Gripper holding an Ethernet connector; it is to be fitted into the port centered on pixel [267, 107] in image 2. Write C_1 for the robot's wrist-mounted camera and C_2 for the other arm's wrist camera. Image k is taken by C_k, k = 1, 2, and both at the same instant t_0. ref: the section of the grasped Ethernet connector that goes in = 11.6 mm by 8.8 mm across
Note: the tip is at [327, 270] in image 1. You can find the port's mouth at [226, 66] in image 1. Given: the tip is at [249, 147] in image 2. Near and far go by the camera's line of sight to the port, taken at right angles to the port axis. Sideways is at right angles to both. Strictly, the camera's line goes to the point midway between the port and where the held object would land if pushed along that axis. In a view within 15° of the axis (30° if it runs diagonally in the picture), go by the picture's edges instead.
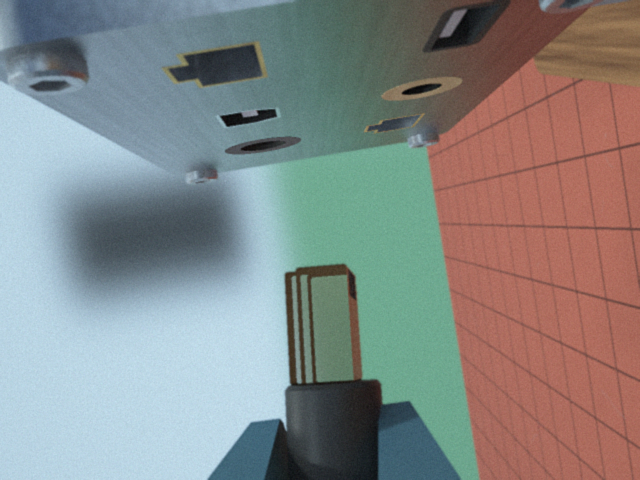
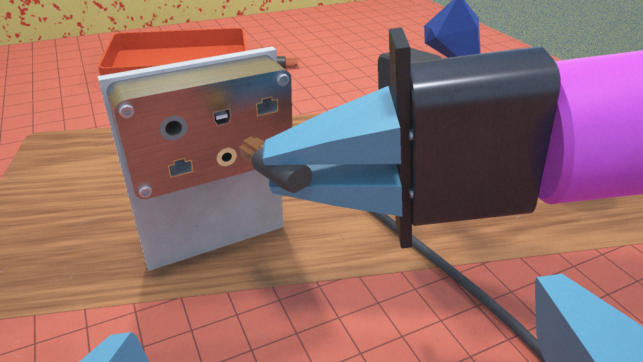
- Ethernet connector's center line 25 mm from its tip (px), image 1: [338, 460]
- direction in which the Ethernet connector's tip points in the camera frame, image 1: [-0.06, -0.98, 0.18]
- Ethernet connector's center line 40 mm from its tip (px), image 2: [293, 175]
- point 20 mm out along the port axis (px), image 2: [282, 123]
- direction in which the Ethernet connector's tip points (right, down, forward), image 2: [-0.61, -0.37, 0.70]
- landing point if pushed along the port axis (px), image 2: [233, 127]
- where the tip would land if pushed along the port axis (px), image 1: [298, 100]
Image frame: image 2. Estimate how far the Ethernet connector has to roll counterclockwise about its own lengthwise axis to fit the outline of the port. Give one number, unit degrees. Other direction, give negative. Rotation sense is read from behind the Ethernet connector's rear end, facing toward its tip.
-9
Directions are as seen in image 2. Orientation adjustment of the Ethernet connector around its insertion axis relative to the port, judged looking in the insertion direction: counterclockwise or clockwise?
clockwise
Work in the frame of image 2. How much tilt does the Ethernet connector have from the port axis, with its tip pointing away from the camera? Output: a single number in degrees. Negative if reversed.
0
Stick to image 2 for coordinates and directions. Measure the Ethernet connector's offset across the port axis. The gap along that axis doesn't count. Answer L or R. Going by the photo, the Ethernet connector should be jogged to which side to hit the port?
R
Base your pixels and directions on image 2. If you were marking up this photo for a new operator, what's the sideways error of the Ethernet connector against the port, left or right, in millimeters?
Left, 21.4 mm
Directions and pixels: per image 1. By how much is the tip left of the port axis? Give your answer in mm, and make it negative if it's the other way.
-7.8
